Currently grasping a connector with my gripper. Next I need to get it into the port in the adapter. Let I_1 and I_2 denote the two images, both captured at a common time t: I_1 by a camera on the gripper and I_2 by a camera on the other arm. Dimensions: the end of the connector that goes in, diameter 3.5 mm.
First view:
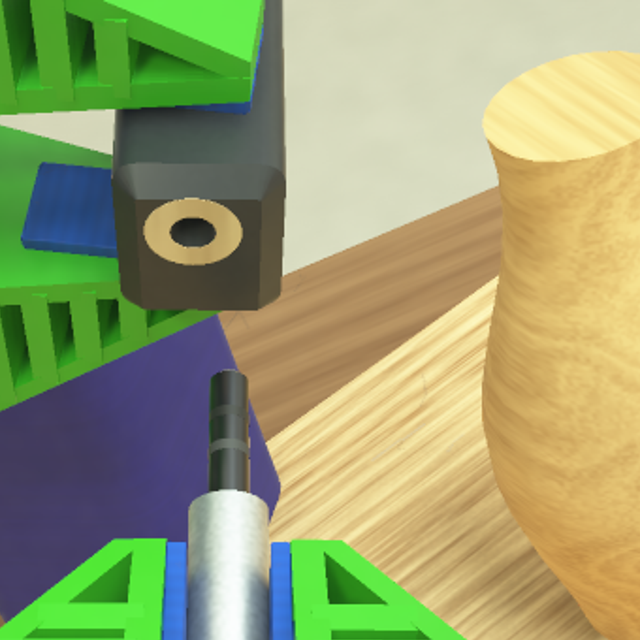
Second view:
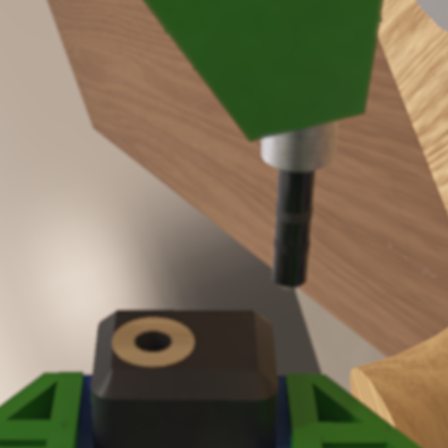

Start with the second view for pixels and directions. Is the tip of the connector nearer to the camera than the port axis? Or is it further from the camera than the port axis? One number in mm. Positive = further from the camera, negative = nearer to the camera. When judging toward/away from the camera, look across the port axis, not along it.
3.6

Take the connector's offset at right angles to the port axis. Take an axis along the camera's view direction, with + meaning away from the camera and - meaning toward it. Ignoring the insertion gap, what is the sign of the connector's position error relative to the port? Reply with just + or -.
+
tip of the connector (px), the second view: (289, 282)
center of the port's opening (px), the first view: (193, 232)
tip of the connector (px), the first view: (229, 377)
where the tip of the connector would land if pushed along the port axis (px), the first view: (229, 332)
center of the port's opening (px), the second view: (153, 341)
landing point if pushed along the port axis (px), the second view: (286, 324)
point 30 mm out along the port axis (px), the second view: (149, 53)
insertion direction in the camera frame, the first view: [0.00, -0.86, 0.51]
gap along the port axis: 5.1 mm
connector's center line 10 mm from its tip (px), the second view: (295, 192)
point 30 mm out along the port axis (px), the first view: (186, 542)

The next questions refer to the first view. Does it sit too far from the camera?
Yes.

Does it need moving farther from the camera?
No.
